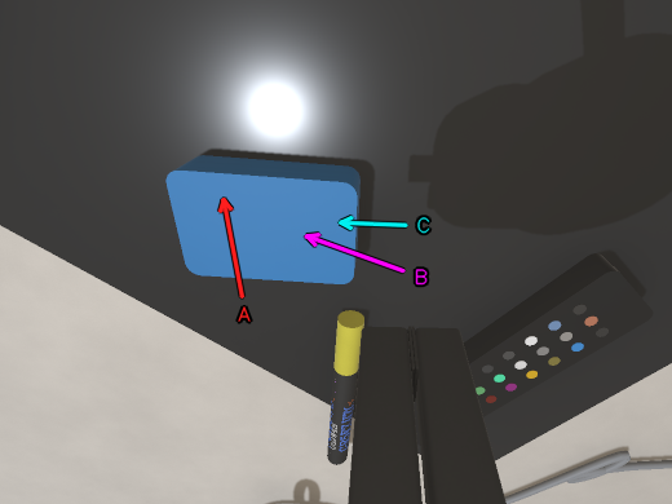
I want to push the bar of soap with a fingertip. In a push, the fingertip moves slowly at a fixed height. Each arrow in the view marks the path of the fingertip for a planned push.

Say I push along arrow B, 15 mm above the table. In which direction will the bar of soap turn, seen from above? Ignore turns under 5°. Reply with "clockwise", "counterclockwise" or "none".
none
